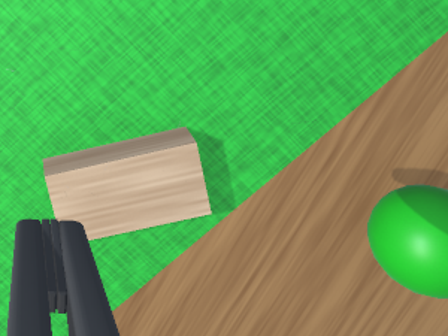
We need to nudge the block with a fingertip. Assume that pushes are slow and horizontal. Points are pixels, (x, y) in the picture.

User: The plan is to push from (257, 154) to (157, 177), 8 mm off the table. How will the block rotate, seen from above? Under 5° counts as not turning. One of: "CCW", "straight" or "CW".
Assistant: straight

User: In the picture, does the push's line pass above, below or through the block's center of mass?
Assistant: Through it

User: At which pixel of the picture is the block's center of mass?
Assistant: (124, 185)

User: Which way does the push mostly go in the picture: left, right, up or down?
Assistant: left
